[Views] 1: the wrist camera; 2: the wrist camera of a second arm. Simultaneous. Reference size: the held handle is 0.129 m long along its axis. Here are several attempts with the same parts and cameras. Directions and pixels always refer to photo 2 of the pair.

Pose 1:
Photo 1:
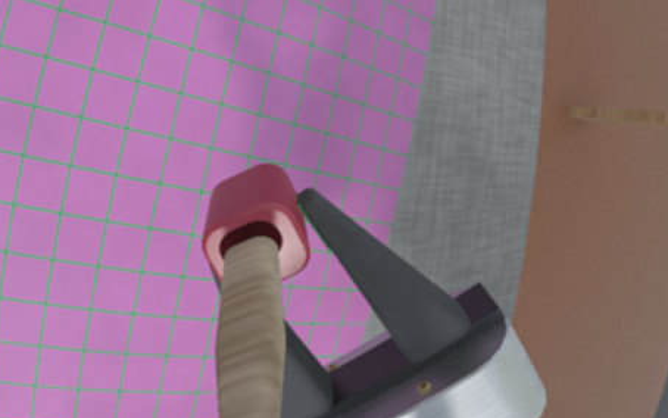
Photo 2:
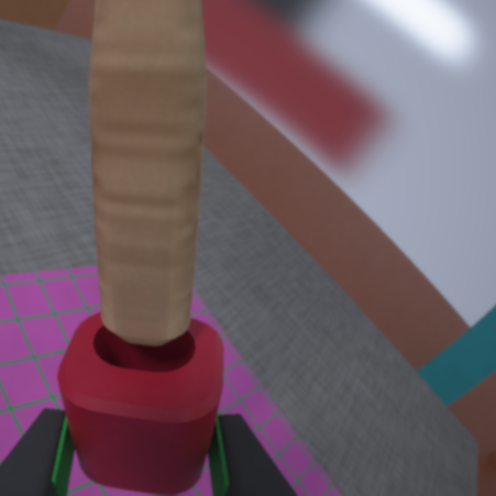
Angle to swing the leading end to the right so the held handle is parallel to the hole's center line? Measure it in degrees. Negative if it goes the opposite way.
0
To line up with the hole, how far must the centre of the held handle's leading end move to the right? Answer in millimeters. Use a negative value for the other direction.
-0.2
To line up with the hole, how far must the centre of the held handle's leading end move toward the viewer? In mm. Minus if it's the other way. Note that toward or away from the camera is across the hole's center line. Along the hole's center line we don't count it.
-0.1
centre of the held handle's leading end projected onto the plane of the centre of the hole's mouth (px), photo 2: (145, 343)

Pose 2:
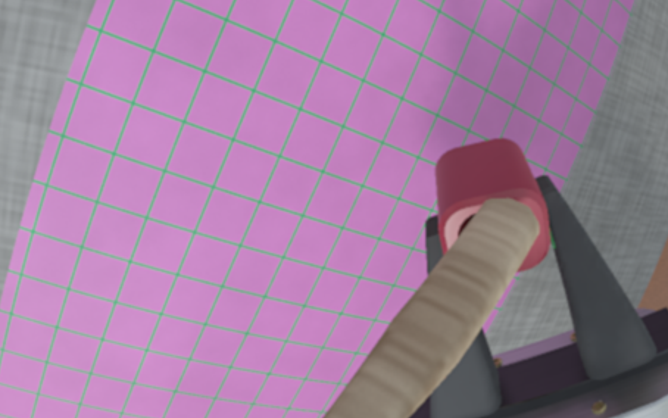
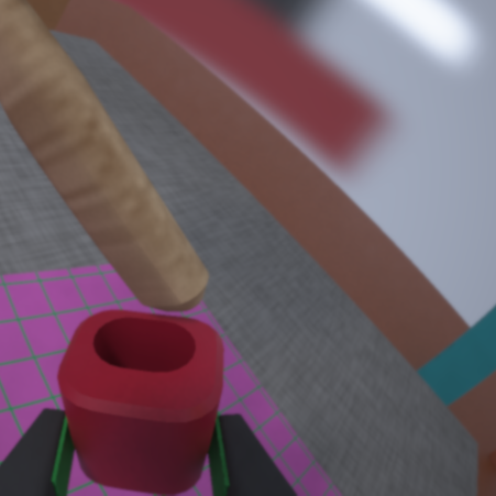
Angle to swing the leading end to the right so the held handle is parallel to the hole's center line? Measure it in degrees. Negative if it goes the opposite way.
-32
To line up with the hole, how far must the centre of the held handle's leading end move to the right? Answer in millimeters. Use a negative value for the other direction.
-7.0
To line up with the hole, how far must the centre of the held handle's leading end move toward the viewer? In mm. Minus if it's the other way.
7.2
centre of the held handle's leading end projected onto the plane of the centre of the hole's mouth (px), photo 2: (181, 319)

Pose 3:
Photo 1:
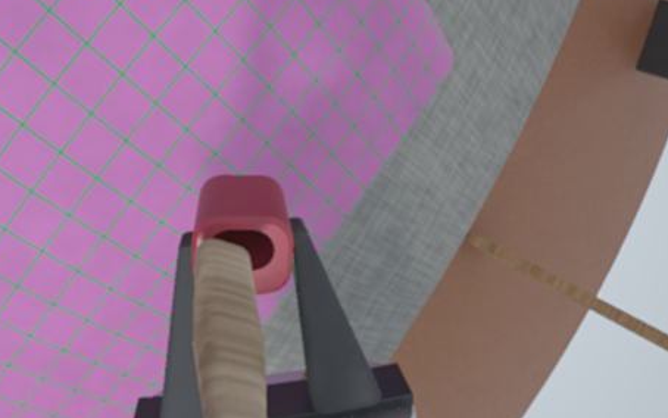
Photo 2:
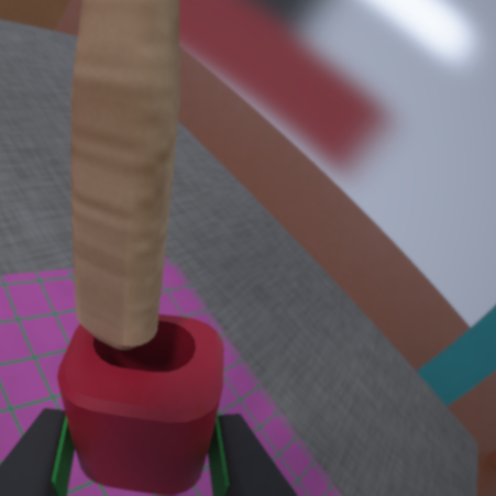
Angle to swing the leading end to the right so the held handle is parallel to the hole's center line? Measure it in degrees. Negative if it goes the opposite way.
3
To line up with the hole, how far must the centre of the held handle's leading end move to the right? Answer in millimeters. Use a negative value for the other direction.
5.4
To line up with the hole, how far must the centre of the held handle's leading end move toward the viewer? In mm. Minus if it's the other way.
1.5
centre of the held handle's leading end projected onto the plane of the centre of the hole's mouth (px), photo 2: (115, 338)
